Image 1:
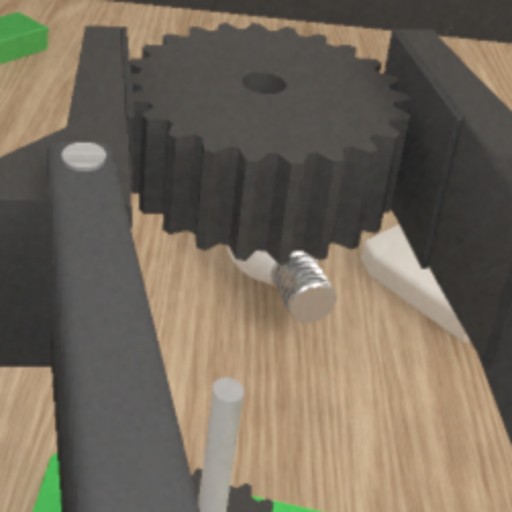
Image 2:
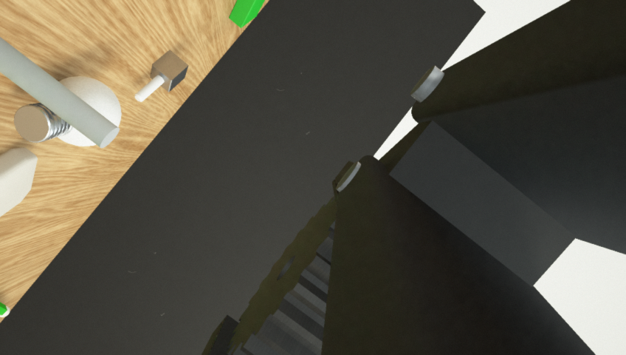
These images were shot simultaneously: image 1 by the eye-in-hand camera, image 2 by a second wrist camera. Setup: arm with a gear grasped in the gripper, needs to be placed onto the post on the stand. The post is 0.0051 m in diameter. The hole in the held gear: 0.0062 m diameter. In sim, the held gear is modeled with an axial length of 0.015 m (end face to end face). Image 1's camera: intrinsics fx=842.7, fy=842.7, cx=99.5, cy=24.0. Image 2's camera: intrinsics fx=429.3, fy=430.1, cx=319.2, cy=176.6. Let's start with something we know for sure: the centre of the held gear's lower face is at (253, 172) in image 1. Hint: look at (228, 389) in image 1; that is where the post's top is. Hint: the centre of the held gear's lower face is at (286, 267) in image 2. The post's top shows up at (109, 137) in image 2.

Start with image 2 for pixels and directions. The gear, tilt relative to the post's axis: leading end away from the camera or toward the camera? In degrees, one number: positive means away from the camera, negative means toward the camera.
3
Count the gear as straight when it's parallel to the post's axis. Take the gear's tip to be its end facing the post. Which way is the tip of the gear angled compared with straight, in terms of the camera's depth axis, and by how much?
Away from the camera, 3°
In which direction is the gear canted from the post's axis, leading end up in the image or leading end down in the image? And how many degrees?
Down, 1°
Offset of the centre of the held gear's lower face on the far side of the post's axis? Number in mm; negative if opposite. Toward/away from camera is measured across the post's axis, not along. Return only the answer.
-0.5
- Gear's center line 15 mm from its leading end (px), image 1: (263, 84)
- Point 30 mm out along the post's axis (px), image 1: (248, 243)
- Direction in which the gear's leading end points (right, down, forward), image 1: [-0.02, 0.90, 0.43]
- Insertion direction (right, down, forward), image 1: [-0.04, 0.92, 0.39]
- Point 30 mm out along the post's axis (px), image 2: (233, 232)
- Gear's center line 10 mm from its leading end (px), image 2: (324, 296)
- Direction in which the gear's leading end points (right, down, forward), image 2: [-0.79, -0.61, -0.09]
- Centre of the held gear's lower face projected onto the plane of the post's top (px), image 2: (111, 134)
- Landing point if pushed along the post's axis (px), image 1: (224, 390)
